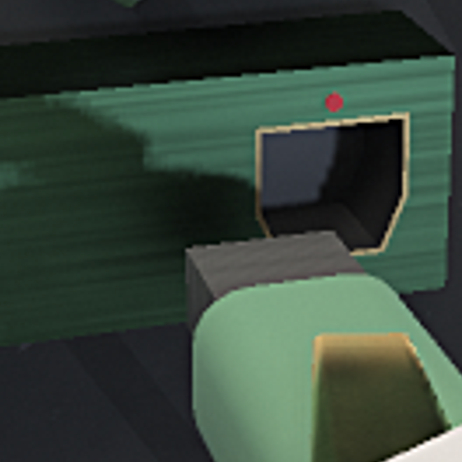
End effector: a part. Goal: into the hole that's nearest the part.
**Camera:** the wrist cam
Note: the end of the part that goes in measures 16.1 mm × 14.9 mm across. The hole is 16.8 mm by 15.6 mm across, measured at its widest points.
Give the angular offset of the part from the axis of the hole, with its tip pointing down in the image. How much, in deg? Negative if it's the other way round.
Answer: 0.0

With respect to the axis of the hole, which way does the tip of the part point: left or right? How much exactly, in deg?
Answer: 0.0°

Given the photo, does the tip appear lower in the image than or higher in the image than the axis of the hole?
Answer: lower

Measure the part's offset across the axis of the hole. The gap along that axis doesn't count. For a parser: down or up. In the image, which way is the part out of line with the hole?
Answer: down

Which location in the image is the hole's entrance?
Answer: (332, 190)

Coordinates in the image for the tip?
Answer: (259, 301)

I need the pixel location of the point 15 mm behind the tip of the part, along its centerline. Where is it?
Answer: (301, 367)

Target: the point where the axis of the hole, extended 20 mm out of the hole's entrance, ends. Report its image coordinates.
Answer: (393, 264)

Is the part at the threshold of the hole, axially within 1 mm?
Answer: no

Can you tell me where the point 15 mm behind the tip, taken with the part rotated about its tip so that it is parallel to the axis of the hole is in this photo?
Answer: (301, 367)
